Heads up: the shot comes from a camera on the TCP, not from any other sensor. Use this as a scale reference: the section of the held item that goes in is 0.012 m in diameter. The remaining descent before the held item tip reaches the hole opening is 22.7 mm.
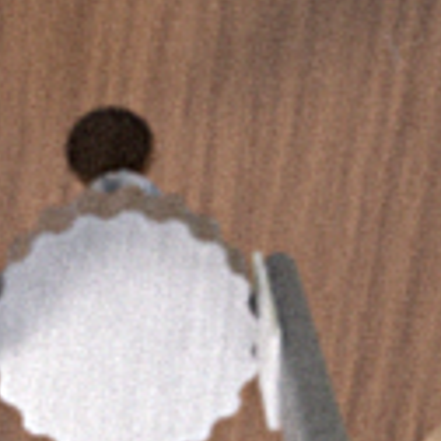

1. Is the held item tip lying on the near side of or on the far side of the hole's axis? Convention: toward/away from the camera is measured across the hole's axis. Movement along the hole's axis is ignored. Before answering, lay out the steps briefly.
Tip at (123, 214), hole at (110, 149)
Gap along the axis ≈ 22.7 mm
Pushed straight in, it lands at (111, 159)
Its miss has a component of 9.6 px to the far side
Scale that way ≈ 6.6 px/mm
Offset = 9.6 / 6.6 = 1.5 mm
So: far side

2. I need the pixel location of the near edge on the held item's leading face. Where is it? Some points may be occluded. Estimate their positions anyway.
(114, 173)

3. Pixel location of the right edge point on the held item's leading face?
(167, 205)

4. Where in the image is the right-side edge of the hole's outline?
(155, 140)

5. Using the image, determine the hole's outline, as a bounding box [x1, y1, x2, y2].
[64, 105, 156, 193]

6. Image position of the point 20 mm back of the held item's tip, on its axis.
(123, 276)

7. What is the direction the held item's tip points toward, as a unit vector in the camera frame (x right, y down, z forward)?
[0.00, -0.26, 0.96]

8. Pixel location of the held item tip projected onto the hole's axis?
(122, 203)
